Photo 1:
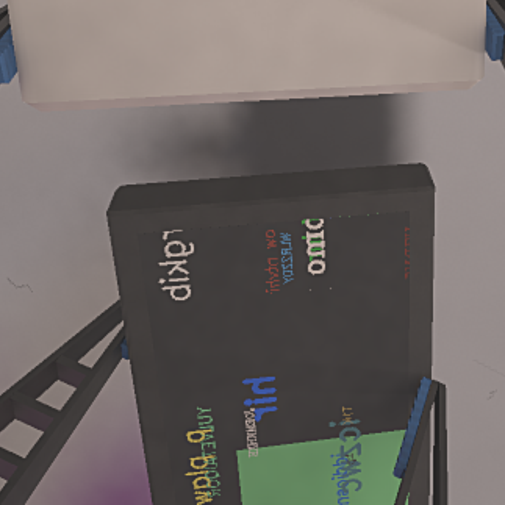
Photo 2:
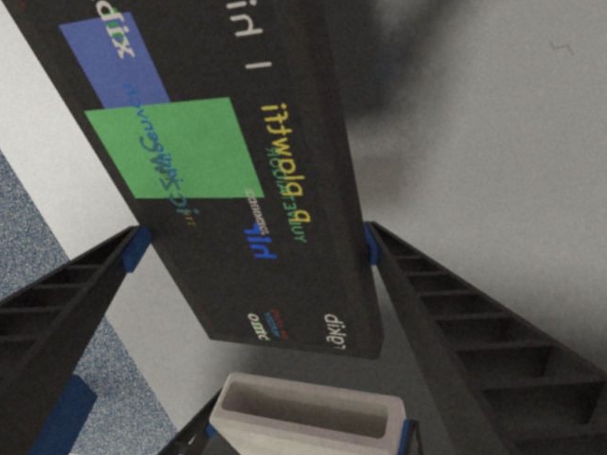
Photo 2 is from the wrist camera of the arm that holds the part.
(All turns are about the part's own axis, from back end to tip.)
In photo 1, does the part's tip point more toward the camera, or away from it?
toward
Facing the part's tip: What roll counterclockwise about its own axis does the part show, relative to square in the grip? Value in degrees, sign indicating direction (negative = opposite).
23
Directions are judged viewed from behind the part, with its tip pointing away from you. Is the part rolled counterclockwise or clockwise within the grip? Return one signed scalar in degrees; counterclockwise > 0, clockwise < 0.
-23
